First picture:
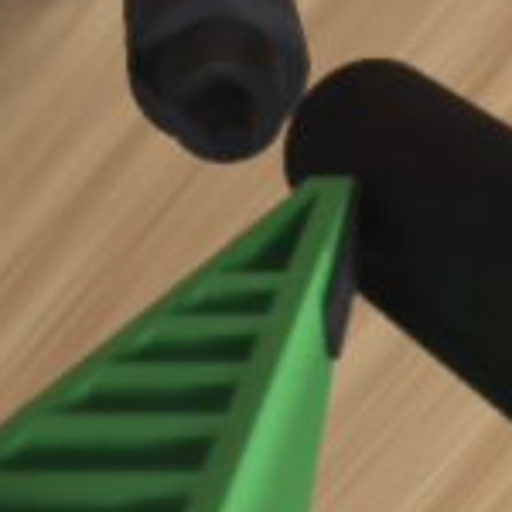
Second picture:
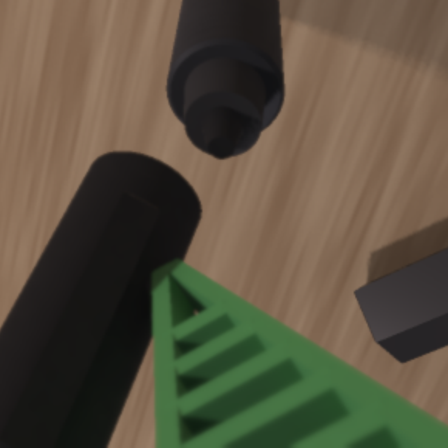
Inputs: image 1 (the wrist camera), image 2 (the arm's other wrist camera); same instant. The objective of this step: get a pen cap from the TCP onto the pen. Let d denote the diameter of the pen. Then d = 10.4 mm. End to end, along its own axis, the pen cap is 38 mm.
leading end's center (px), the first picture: [364, 142]
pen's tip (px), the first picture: [232, 142]
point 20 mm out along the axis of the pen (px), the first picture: [253, 273]
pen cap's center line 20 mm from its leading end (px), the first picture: [492, 232]
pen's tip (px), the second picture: [221, 148]
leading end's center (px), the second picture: [144, 193]
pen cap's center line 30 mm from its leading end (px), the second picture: [33, 425]
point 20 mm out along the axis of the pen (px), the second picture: [214, 260]
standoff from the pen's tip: 2.8 mm
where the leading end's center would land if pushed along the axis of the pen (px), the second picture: [147, 179]
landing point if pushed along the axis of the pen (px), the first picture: [359, 126]

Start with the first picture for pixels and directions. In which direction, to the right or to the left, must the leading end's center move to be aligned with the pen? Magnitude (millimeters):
left, 10.0 mm

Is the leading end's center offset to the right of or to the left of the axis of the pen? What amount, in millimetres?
right, 10.0 mm

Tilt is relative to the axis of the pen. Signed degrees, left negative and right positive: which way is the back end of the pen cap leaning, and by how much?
+20°

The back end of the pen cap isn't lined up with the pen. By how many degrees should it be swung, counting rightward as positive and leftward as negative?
-20°

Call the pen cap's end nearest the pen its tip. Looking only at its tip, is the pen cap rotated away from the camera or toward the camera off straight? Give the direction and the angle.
Away from the camera, 3°

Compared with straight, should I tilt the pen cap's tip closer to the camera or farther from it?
Closer to the camera.

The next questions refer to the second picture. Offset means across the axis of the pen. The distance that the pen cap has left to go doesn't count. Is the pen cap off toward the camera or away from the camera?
away from the camera

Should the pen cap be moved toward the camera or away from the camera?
toward the camera

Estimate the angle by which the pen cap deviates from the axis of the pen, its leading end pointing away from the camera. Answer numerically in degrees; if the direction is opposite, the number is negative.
-16
